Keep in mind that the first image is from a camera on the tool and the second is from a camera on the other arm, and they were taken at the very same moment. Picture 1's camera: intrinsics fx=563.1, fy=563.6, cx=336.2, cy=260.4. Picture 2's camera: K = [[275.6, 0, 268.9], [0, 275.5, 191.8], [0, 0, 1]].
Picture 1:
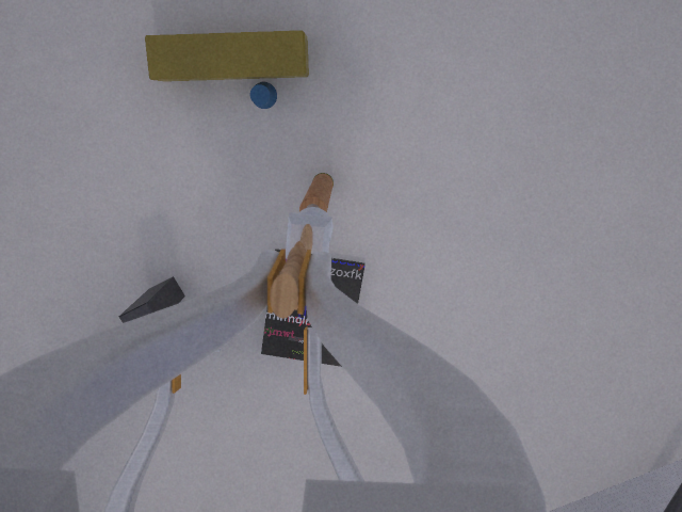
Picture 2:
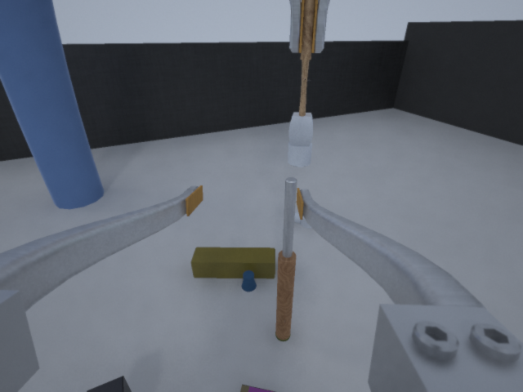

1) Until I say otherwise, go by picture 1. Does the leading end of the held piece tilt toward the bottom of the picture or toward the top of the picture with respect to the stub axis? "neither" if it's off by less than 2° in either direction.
down

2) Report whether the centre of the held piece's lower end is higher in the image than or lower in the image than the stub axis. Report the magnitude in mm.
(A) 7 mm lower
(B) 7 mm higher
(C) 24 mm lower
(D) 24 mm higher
B

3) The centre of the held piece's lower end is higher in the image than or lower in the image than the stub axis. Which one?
higher
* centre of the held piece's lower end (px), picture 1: (313, 226)
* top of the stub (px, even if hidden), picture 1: (301, 242)
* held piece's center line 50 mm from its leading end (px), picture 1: (300, 257)
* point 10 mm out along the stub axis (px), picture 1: (299, 248)
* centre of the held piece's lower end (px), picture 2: (299, 162)
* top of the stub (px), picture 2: (291, 179)
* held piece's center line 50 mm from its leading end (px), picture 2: (304, 74)
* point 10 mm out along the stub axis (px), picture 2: (292, 164)
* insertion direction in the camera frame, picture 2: [-0.01, 0.86, 0.51]
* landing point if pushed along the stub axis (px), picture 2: (298, 173)
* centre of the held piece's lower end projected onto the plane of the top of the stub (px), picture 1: (314, 222)
